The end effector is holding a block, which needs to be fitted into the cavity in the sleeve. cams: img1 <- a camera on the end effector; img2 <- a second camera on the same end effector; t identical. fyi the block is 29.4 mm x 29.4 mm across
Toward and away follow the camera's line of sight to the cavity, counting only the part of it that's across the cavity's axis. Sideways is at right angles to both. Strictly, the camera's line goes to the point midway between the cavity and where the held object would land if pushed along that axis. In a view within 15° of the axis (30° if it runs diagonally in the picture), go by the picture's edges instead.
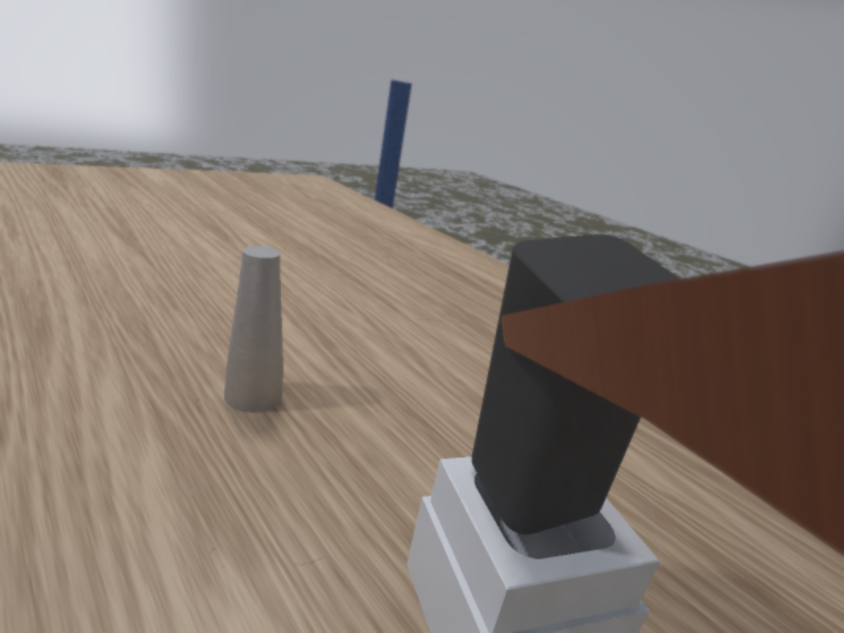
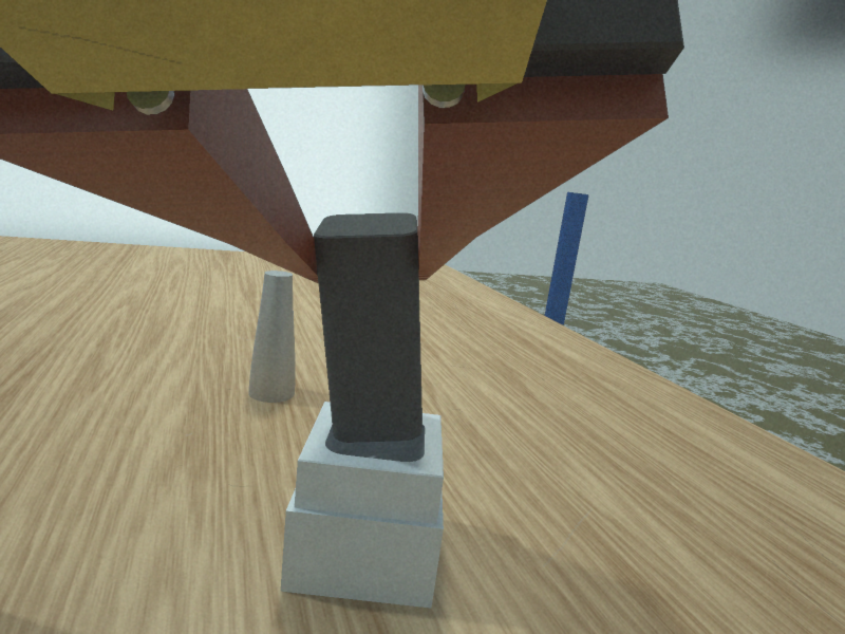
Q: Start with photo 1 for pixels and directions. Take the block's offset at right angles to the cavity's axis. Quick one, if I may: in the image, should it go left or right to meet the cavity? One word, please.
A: right

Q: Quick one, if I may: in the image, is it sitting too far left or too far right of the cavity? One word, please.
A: left

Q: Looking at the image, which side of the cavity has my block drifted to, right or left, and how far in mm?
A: Left, 4.0 mm

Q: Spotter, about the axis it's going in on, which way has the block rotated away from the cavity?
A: Counterclockwise

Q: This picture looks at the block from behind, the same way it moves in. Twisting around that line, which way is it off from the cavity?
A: Counterclockwise.

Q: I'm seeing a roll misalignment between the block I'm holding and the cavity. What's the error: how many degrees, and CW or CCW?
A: 2.7° CCW

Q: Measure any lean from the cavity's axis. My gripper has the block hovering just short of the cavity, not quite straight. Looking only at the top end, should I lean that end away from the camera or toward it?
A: Away from the camera.

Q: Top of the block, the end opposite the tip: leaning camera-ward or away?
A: Camera-ward

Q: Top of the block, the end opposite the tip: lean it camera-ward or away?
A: Away

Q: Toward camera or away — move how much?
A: 4.0 mm toward the camera.

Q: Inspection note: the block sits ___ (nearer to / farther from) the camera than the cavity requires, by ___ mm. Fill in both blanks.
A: Farther from, 4.0 mm

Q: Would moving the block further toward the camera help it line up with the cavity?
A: Yes
